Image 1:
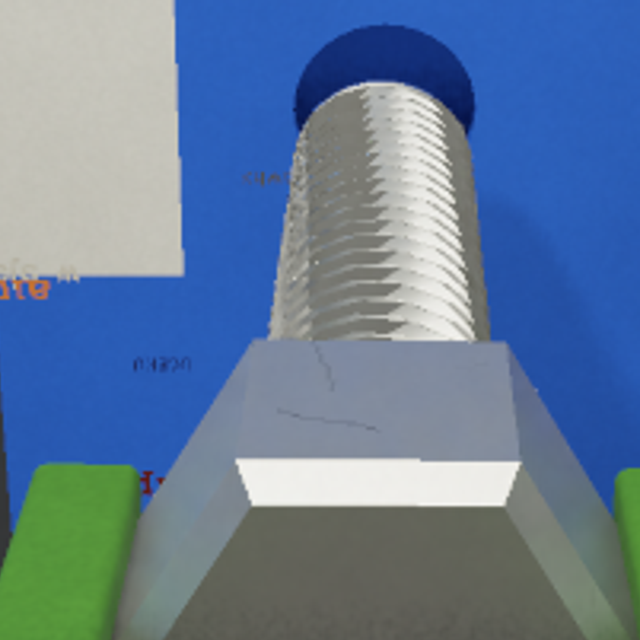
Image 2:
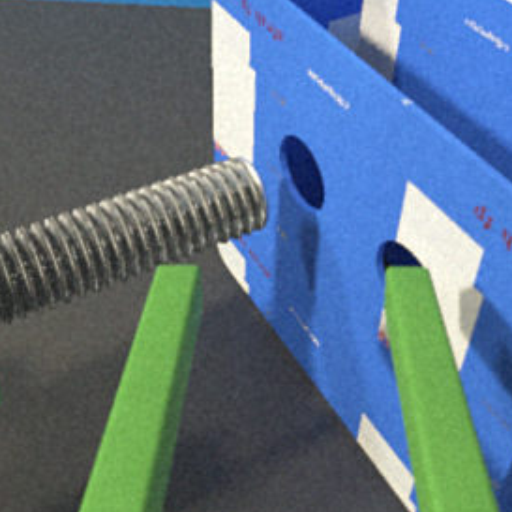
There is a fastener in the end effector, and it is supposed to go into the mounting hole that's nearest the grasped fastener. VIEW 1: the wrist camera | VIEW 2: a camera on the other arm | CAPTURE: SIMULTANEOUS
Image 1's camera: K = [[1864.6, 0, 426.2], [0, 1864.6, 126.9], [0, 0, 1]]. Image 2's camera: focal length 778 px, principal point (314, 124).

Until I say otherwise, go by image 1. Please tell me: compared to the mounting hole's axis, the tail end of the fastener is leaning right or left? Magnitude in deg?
1.1° left
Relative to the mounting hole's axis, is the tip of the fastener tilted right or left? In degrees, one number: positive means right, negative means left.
1.1
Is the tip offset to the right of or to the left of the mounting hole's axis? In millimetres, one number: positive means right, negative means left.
-1
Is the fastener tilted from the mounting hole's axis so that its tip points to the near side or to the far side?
far side
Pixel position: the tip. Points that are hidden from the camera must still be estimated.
(382, 161)
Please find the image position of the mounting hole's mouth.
(384, 110)
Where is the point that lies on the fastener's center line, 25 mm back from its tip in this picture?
(380, 258)
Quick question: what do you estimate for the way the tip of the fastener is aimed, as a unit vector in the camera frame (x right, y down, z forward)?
[-0.02, -0.36, 0.93]
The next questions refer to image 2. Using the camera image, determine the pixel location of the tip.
(250, 192)
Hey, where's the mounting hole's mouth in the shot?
(301, 173)
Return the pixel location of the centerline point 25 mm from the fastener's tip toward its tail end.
(157, 225)
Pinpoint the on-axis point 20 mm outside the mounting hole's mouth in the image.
(233, 200)
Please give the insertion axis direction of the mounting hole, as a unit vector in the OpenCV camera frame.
[0.82, -0.30, 0.48]
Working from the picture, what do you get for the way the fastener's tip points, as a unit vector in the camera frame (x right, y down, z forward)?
[0.83, -0.27, 0.48]
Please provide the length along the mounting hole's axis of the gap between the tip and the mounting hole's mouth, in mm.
15
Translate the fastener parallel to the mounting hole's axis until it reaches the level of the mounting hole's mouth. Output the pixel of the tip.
(300, 172)
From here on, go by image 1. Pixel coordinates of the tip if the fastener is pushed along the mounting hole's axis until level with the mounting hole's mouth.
(380, 109)
